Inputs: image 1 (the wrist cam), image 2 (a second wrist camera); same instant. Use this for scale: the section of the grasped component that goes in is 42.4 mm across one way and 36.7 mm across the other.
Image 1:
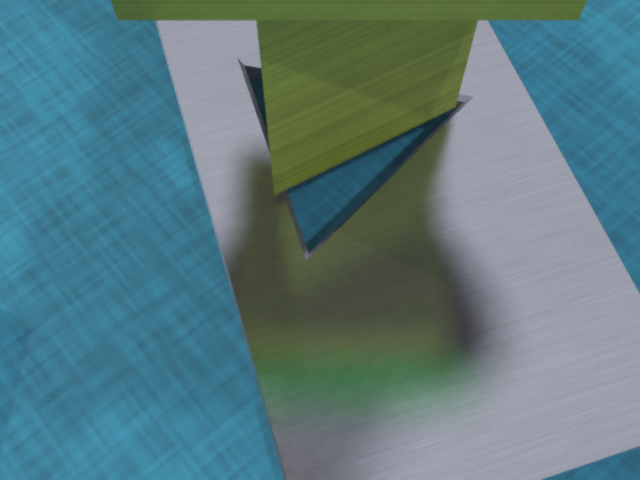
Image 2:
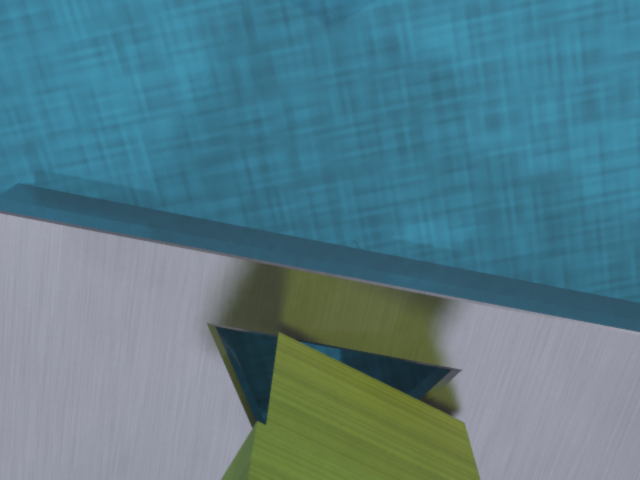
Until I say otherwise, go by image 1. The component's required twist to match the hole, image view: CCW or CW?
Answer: CCW
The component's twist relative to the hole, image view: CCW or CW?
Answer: CW
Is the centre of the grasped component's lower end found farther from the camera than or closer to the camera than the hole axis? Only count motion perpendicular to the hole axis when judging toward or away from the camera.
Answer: Farther
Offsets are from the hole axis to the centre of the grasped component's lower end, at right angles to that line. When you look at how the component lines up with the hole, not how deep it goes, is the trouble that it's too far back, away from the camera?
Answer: Yes
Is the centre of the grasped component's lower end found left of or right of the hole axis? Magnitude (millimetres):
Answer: Left, 0.5 mm
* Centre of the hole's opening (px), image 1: (338,132)
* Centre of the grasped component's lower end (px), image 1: (336,107)
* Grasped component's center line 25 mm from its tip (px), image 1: (339,18)
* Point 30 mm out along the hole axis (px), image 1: (340,28)
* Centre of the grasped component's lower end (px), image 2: (343,423)
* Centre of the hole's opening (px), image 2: (320,409)
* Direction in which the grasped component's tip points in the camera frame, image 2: [0.01, -0.37, 0.93]
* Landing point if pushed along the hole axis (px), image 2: (343,418)
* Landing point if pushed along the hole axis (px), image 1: (336,112)
